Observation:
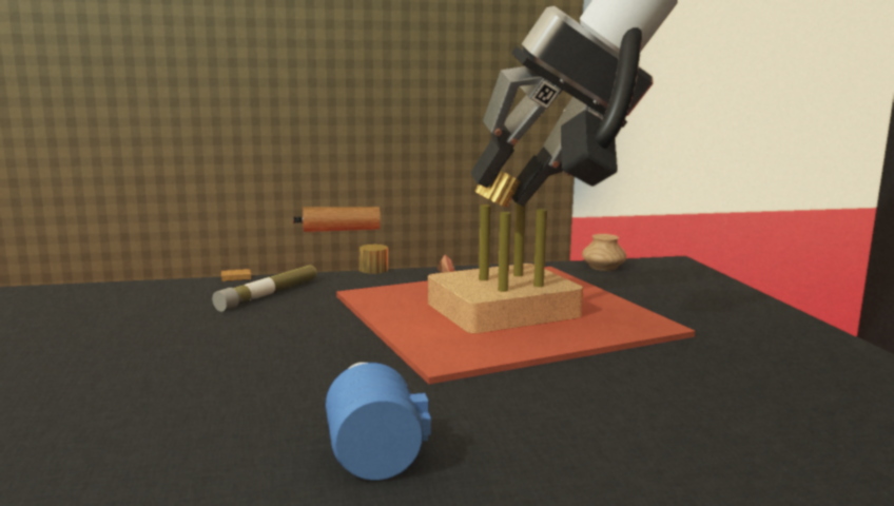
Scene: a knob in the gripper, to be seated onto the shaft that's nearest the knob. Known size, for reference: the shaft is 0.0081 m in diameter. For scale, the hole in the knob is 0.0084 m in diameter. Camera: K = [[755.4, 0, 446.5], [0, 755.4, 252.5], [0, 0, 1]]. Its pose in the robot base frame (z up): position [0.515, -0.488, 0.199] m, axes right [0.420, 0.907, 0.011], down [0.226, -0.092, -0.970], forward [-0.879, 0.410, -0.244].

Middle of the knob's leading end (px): (491, 199)
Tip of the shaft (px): (485, 205)
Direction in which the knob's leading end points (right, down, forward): [-0.46, 0.88, 0.13]
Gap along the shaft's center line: 6.6 mm
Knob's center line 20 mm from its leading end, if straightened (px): (491, 173)
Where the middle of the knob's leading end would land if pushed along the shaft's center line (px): (490, 207)

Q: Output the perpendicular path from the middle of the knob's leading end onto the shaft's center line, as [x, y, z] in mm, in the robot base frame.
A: [-9.5, 0.2, 0.0]

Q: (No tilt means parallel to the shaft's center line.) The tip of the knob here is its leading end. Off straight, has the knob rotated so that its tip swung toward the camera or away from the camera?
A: Toward the camera

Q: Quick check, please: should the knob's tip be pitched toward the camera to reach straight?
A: No

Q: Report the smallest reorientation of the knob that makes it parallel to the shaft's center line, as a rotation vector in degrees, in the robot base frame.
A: [27, -6, 0]

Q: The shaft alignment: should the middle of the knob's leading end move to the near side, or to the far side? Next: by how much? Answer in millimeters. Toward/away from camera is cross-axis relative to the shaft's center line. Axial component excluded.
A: Hard to tell from this view: probably between 3.0 mm to the near side and 17.0 mm to the far side. I'd look again from closer, or from another side.

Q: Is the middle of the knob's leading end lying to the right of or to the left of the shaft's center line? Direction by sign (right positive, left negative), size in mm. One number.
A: 4.3

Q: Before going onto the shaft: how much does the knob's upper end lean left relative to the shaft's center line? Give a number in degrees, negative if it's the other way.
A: -26.4

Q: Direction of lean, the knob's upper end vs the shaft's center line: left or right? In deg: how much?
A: Right, 26.4°

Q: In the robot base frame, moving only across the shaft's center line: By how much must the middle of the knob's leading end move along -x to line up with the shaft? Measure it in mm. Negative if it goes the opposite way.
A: 9.5

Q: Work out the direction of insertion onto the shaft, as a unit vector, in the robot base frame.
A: [0.00, 0.00, -1.00]
